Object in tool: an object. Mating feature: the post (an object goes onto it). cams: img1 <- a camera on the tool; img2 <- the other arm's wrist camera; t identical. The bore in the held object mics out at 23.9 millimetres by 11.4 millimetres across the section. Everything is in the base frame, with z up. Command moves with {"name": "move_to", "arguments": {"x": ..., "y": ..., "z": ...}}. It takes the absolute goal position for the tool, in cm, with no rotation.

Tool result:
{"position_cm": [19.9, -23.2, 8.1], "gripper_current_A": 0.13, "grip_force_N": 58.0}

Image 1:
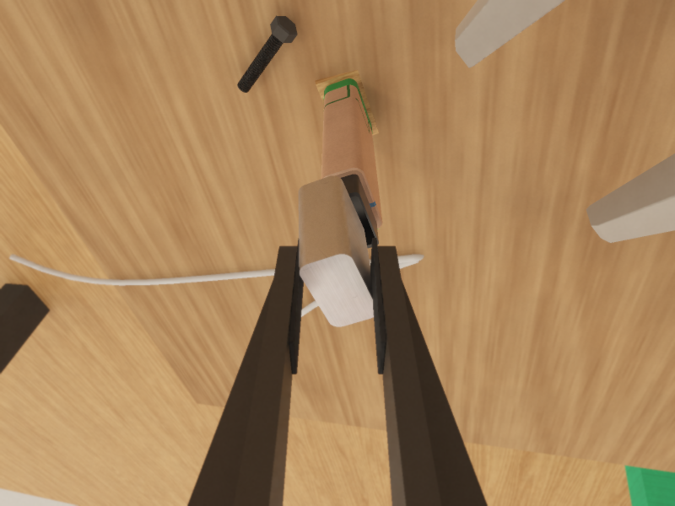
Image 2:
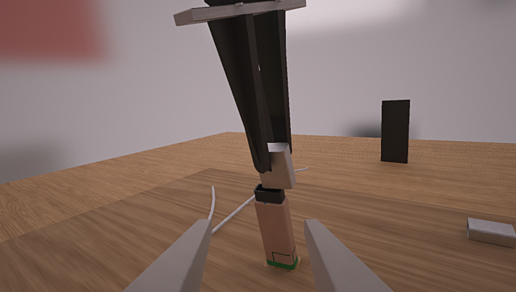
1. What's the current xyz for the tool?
[19.9, -23.2, 8.1]
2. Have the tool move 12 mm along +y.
{"name": "move_to", "arguments": {"x": 19.9, "y": -22.0, "z": 8.1}}
